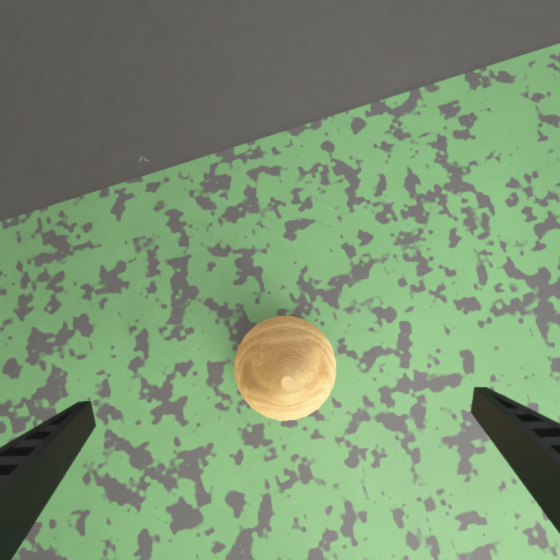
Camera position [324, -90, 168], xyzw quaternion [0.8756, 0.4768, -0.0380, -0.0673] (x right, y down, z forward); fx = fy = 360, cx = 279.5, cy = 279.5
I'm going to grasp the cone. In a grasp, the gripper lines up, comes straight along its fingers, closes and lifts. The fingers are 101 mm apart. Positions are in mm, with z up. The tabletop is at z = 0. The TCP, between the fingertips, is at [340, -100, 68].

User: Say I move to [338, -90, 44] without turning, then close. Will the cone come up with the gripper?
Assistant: Yes.
